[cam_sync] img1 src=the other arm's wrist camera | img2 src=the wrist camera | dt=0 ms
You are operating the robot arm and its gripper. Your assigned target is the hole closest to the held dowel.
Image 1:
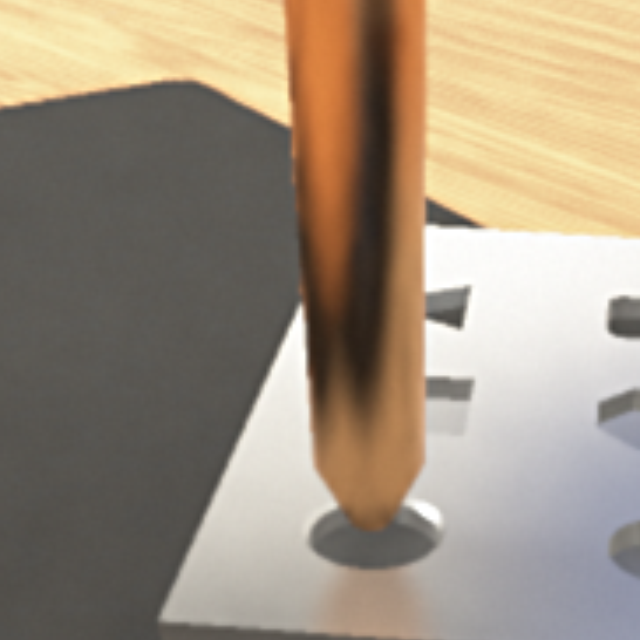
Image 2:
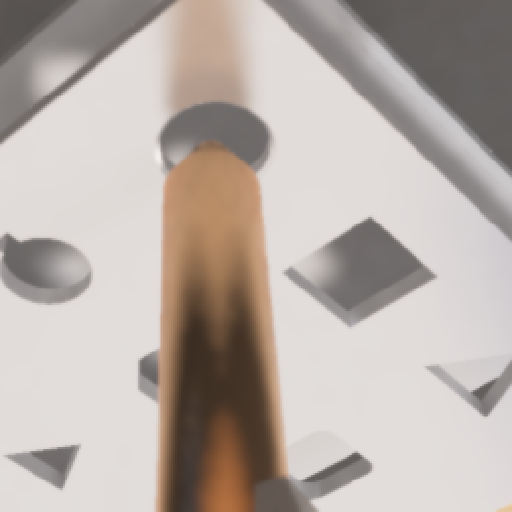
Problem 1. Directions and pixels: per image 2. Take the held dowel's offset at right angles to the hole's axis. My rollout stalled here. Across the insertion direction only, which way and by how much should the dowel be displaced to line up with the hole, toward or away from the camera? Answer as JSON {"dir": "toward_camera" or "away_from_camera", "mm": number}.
{"dir": "away_from_camera", "mm": 1.1}
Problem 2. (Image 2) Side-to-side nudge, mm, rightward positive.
0.7 mm
